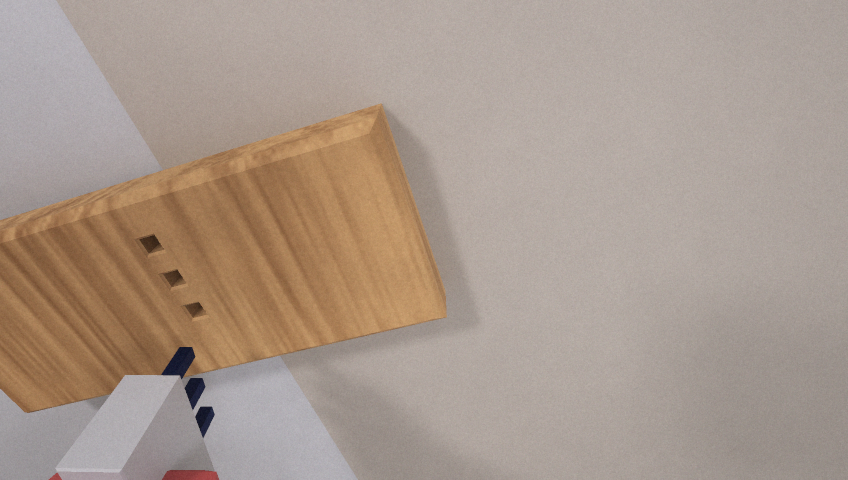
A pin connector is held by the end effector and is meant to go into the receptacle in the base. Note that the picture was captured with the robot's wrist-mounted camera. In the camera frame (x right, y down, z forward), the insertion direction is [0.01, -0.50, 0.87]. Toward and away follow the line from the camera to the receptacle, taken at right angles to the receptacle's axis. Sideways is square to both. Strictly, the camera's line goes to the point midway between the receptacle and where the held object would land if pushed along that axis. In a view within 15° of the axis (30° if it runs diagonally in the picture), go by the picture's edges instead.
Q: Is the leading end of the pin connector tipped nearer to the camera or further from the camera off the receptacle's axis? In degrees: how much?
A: 0.7° nearer
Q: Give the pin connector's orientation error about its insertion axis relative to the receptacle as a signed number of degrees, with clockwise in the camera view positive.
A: 16.4°
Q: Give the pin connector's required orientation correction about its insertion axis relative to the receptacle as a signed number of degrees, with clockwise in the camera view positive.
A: -16.4°
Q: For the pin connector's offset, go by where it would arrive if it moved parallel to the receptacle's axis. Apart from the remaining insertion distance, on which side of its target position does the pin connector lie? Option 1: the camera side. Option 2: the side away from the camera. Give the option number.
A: 2
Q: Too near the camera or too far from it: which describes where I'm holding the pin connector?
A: Too far from it.
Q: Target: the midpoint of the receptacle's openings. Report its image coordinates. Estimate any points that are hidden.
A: (173, 280)
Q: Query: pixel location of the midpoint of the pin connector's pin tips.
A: (198, 382)
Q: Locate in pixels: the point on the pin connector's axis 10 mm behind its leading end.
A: (173, 425)
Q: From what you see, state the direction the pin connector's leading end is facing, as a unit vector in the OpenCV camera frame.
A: [0.02, -0.50, 0.86]
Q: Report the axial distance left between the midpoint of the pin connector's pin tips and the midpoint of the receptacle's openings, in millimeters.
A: 9.2
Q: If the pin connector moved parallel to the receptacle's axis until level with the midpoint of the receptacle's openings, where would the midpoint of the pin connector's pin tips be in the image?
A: (216, 349)
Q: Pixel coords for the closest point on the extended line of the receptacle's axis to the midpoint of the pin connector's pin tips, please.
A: (149, 309)
